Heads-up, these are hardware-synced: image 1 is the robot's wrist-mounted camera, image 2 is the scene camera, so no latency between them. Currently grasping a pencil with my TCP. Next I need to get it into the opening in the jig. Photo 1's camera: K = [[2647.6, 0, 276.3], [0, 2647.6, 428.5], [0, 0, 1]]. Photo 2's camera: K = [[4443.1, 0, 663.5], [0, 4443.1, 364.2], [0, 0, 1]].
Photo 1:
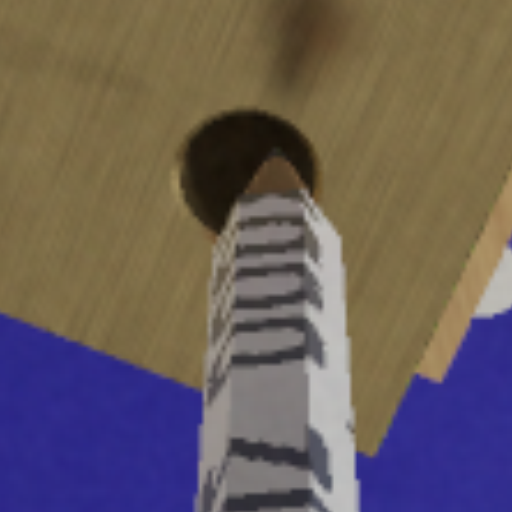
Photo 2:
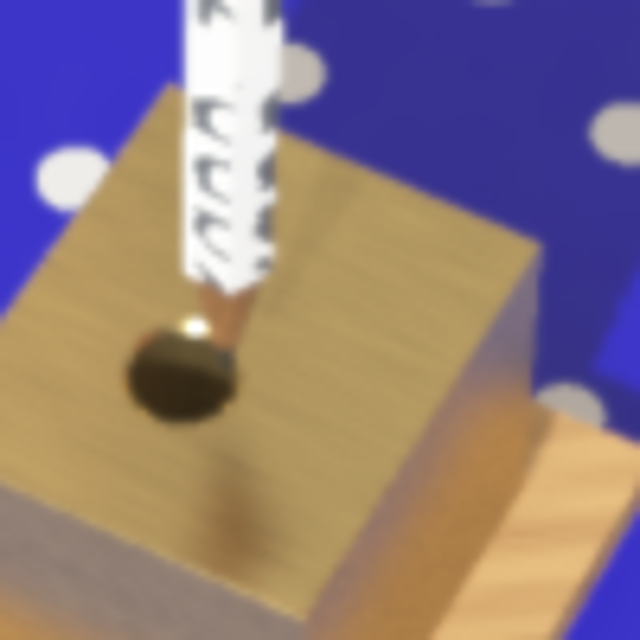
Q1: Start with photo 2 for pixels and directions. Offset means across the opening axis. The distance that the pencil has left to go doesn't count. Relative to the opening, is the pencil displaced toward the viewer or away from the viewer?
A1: Toward the viewer
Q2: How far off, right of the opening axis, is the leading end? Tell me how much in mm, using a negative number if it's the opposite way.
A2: 5
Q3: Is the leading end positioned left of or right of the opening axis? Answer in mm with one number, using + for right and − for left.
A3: 5
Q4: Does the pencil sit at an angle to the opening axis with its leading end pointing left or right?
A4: Left
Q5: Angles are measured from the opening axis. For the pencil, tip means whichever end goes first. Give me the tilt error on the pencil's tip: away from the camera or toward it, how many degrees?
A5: Away from the camera, 4°
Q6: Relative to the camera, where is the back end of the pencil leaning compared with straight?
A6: Toward the camera
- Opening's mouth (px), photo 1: [246, 180]
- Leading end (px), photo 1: [276, 153]
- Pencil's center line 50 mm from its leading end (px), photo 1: [276, 363]
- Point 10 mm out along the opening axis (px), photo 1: [239, 219]
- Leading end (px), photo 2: [225, 365]
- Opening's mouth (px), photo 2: [183, 373]
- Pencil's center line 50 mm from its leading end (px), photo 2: [231, 120]
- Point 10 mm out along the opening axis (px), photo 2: [180, 324]
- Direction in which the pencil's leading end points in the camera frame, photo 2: [-0.10, 0.51, 0.85]
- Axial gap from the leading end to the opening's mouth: 7 mm
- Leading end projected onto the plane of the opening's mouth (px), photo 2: [226, 401]
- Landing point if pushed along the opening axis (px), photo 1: [281, 126]
